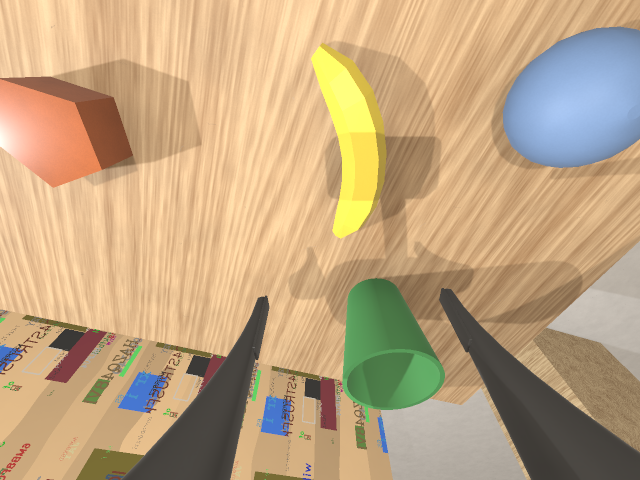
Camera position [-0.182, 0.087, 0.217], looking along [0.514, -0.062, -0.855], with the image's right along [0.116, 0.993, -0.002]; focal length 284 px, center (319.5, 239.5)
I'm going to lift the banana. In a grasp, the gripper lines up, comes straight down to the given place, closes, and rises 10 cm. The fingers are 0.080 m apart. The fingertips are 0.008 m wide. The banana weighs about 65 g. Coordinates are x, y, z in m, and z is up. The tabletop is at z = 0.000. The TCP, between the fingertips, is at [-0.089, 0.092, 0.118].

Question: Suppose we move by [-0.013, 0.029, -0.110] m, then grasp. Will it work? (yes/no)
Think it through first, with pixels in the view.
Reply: Open fingertips: [324, 185] and [429, 179]
Their height above the table: 0.007 m
Way in: clear.
The fingers overlap it by 0.020 m from their tips.
Width at the pads: 0.030 m
Once gripped, the pads press on it head-on.
Weight: about 65 g
Center of mass: [355, 156], 0.023 m horizontally from the middle of where it's gripped
The pads can hold that.
Answer: yes

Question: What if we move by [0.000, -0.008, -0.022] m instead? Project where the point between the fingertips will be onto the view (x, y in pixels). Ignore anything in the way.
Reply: [333, 270]

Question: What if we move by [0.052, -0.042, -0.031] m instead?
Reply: [290, 328]

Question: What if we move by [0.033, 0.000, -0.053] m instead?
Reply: [348, 279]

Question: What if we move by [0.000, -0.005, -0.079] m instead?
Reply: [334, 221]
